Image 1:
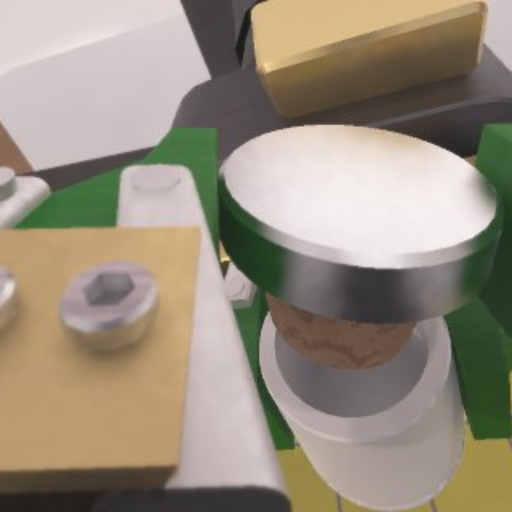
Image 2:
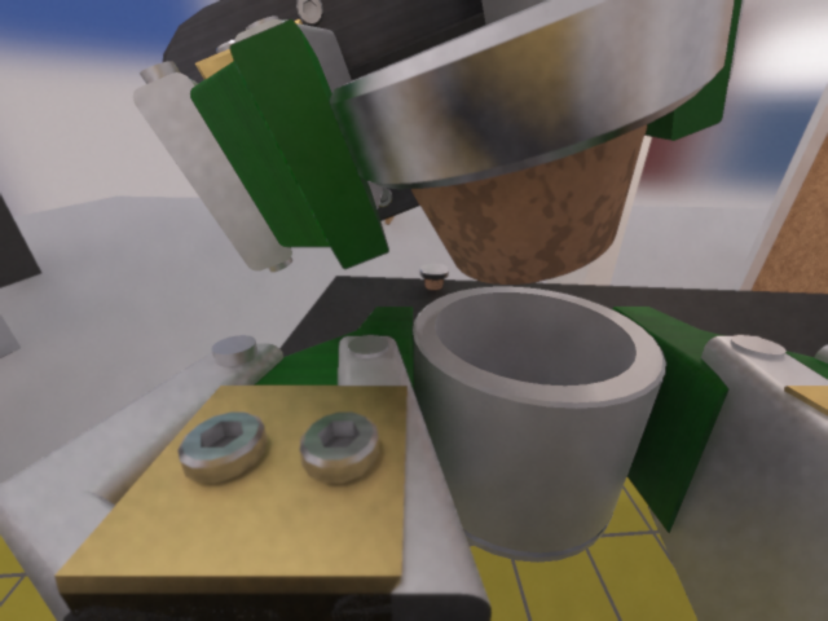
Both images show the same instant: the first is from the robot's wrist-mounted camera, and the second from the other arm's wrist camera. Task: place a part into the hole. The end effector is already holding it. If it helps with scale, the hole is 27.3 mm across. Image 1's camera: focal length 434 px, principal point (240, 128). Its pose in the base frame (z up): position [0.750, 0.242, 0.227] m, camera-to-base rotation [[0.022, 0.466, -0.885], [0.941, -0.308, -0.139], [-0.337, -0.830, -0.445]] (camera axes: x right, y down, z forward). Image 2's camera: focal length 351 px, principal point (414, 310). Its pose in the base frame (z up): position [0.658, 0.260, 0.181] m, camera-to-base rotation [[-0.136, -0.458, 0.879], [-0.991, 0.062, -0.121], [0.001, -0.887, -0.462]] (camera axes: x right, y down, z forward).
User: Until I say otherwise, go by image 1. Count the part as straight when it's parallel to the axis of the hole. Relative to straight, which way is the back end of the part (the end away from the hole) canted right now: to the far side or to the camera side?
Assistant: Far side
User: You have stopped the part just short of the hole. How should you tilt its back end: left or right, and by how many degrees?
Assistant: Left, 20.4°
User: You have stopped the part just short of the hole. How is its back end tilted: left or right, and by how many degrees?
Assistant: Right, 20.4°
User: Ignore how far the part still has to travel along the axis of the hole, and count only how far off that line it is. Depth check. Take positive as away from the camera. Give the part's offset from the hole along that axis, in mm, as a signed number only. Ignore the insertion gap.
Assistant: -3.5
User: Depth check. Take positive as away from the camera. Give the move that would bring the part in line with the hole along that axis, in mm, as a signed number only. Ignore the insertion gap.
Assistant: +3.5
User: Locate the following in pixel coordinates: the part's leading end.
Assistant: (337, 309)
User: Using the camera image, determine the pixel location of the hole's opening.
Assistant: (347, 334)
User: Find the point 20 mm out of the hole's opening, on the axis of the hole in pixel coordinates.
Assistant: (318, 260)
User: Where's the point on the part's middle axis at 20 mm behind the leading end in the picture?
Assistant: (348, 200)
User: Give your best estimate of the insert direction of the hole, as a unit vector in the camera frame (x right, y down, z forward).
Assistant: [0.34, 0.81, 0.48]
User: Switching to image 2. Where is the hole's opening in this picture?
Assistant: (528, 327)
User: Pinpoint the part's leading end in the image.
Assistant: (528, 238)
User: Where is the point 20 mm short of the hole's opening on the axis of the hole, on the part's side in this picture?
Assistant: (551, 181)
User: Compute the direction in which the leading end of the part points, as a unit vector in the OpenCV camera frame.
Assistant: [0.32, 0.77, 0.56]
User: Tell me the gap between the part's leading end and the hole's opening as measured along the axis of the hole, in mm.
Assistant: 12.2 mm
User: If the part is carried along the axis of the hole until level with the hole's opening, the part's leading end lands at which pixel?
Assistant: (517, 317)
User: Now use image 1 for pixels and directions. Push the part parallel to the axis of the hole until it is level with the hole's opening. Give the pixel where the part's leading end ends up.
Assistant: (353, 352)
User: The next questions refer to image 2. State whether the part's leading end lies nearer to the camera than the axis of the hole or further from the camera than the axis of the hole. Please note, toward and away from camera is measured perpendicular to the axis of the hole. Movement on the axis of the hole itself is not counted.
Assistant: further
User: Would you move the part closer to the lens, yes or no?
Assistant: Yes
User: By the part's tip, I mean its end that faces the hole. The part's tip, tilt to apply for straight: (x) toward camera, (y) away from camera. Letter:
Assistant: x
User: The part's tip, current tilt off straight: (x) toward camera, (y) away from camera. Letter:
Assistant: y
